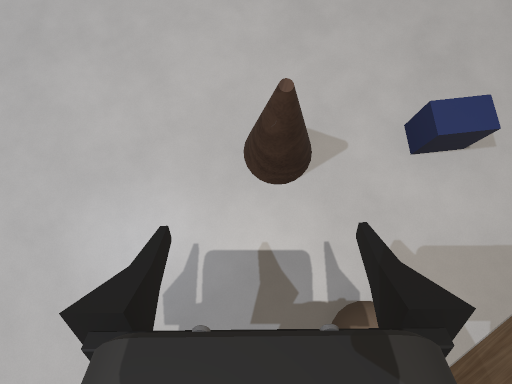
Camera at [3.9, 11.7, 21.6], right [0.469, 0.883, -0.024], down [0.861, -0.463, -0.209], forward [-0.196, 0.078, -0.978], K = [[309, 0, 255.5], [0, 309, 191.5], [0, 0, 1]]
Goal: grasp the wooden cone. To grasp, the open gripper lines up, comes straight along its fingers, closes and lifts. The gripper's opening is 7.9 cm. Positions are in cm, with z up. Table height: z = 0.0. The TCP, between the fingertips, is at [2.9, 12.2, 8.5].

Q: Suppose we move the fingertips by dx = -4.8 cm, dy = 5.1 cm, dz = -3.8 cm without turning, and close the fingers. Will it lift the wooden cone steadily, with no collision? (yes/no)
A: yes

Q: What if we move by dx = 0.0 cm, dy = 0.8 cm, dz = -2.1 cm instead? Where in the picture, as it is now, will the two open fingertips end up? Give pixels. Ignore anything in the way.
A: [197, 227] and [359, 224]

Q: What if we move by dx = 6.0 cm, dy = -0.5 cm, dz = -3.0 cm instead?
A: [231, 352] and [396, 351]

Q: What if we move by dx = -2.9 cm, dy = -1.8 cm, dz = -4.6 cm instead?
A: [145, 210] and [280, 207]
